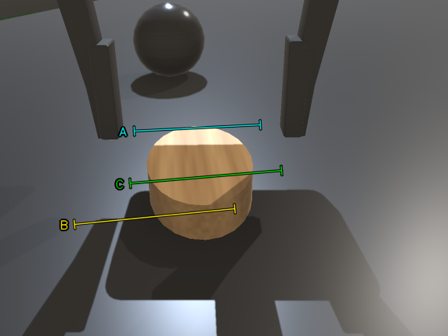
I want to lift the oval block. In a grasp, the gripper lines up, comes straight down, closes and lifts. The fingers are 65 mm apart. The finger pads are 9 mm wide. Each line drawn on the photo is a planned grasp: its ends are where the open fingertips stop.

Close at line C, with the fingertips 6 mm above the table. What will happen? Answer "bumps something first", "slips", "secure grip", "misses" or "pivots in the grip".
secure grip
